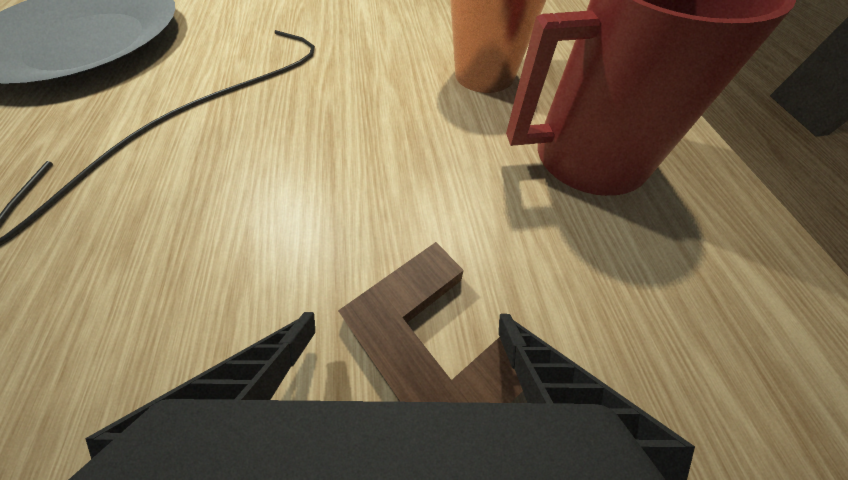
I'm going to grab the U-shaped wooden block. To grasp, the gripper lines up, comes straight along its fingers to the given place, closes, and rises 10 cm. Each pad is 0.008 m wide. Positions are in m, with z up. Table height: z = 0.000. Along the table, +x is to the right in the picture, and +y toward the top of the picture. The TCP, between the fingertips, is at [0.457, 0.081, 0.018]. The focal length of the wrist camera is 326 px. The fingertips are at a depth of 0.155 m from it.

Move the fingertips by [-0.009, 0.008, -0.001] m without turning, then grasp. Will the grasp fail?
Yes

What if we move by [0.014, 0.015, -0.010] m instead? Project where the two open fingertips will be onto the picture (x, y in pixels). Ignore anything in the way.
[353, 300] and [519, 301]

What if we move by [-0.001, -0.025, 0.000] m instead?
[303, 379] and [504, 382]

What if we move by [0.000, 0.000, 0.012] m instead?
[307, 314] and [503, 316]
